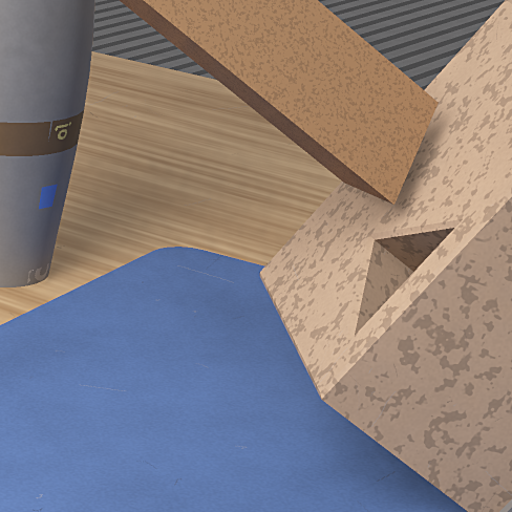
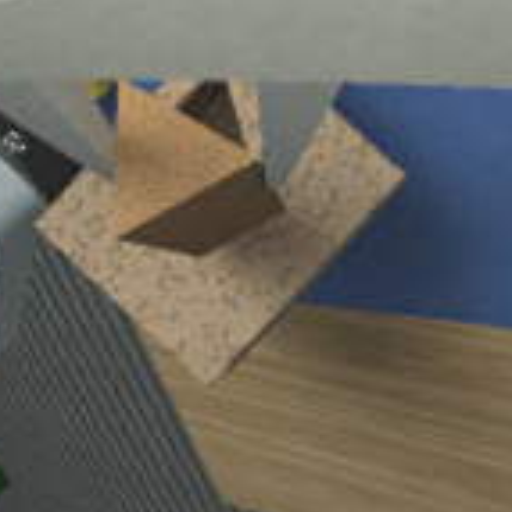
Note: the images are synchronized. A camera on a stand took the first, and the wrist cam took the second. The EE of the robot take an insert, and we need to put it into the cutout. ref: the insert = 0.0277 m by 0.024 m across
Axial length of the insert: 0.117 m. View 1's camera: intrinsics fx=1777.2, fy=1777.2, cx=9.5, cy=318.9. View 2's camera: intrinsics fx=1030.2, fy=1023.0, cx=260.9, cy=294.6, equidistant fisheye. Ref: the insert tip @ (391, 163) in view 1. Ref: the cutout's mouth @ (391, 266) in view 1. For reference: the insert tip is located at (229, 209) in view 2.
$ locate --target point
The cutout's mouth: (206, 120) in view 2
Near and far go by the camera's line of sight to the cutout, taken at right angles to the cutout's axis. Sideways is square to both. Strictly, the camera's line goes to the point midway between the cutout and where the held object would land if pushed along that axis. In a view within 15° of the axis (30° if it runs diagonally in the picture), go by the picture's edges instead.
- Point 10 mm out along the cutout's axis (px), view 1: (355, 237)
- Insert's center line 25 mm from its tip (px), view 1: (306, 92)
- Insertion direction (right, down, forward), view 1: [0.78, 0.57, 0.27]
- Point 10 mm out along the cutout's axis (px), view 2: (203, 115)
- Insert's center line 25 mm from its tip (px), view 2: (220, 202)
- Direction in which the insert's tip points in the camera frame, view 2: [0.07, -0.01, 1.00]
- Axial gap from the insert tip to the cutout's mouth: 5.7 mm
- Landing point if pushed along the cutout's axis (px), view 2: (231, 210)
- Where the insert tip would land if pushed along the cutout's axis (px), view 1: (410, 179)
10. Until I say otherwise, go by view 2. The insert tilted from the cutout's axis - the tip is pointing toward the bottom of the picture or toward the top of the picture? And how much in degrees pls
Down, 1 degree
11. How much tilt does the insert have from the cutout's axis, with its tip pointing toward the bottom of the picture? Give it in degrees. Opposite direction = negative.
1
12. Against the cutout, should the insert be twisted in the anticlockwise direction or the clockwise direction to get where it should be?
clockwise
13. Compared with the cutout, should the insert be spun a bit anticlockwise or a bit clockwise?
clockwise
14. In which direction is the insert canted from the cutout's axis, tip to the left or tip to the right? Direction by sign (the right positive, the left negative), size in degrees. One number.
1
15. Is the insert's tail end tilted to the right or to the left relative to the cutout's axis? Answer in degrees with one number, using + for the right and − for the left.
-1
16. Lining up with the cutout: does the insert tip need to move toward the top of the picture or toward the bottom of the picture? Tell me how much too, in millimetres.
Up, 26.0 mm
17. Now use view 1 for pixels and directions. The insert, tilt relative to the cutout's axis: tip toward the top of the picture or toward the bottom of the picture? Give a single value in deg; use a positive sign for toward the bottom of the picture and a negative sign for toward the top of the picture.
0
